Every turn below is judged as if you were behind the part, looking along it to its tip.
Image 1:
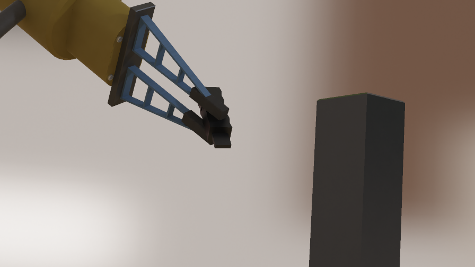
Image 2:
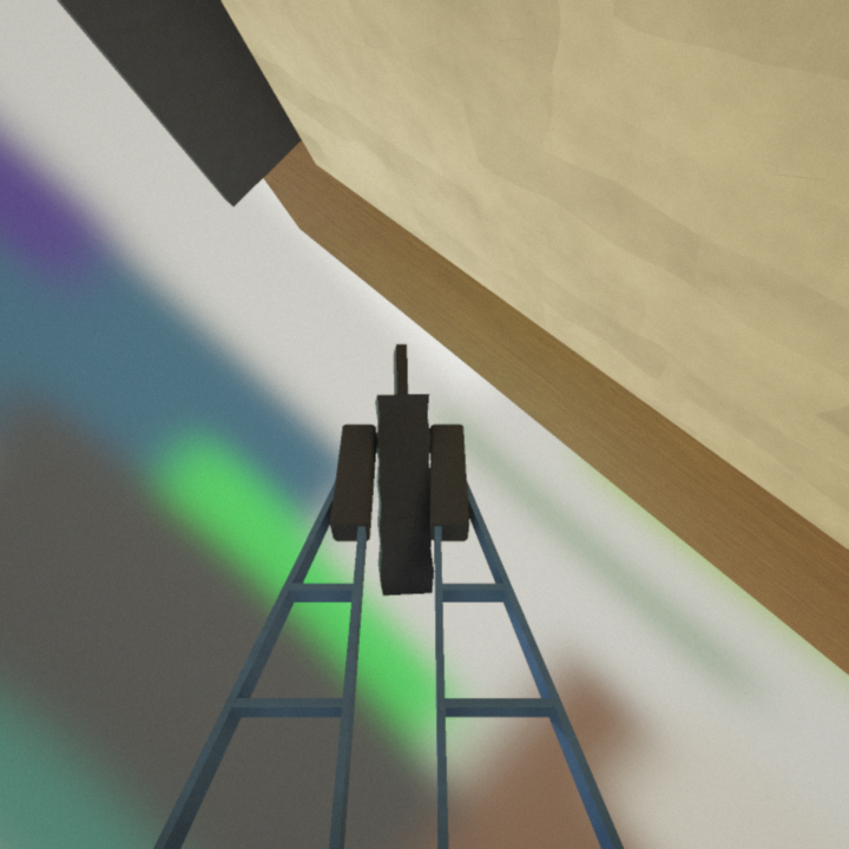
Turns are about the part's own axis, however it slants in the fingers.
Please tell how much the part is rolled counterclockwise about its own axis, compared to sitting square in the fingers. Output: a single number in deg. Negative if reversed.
-7
